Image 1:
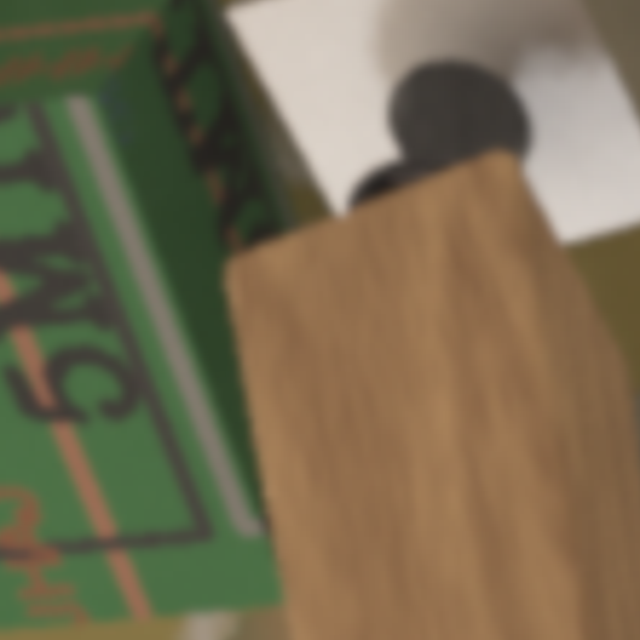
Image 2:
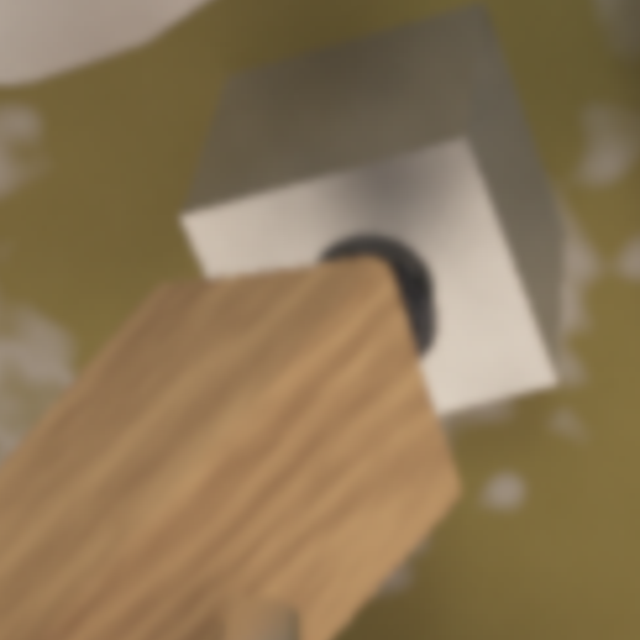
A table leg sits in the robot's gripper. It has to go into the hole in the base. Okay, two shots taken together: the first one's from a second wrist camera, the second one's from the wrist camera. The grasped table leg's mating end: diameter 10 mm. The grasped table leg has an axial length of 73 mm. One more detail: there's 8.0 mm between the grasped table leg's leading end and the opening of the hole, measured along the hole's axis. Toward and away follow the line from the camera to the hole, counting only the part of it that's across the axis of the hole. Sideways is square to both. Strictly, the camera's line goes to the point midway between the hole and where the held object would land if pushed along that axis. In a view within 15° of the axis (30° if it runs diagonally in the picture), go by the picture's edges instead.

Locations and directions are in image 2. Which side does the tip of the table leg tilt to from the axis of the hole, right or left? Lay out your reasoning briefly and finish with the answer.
Tip at [383, 308]
30 mm back along its center line: [215, 496]
If it were straight, that would be at [345, 528]
The difference has a component of 133.8 px left
At about 14.57 px/mm, that's 133.8 / 14.57 = 9.2 mm
Its tail end leans asin(9.2 / 30) = 18° that way, so its tip points right
Answer: Right

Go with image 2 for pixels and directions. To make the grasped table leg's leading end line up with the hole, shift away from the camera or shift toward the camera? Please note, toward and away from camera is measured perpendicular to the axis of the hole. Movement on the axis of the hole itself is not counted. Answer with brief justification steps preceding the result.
Image 2: tip at [383, 308], hole at [372, 290]
Image 1: tip at [415, 215], hole at [460, 126]
Let g be the gap along the axis, d the offset away from image 2's camera, and s the offset to the right in image 2
s ≈ 1.1 mm
In image 2 it looks 1.2 mm out along the axis: 0.5 g + 0.86 d = 1.2
In image 1 it looks 7.0 mm out along the axis: 0.5 g - 0.82 d + 0.29 s = 7.0
Solving: g = 8.0 mm, d = -3.3 mm
Answer: Away
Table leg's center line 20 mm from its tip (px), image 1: [441, 368]
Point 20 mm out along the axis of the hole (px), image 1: [392, 261]
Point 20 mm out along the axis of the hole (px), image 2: [347, 423]
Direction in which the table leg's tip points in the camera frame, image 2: [0.33, -0.54, 0.77]
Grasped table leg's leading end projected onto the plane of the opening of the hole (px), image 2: [392, 258]
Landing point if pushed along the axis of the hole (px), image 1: [441, 163]
